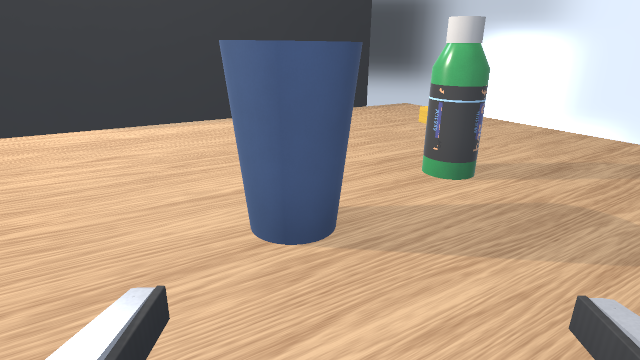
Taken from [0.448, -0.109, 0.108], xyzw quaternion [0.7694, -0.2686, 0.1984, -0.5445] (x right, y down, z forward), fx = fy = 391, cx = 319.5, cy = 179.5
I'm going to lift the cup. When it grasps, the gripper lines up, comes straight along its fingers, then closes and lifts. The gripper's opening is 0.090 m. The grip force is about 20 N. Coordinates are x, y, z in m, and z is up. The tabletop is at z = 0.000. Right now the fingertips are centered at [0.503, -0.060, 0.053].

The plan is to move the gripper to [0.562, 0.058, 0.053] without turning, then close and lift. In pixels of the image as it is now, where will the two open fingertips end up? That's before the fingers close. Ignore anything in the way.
[204, 150] and [372, 153]

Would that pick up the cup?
No
